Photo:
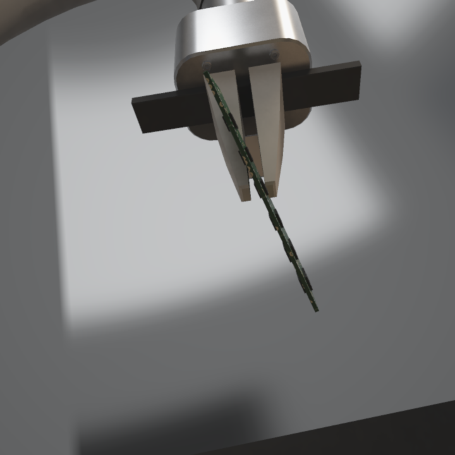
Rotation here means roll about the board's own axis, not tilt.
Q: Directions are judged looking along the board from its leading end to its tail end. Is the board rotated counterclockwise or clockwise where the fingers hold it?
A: Counterclockwise
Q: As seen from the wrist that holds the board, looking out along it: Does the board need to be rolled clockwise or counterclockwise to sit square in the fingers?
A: Counterclockwise
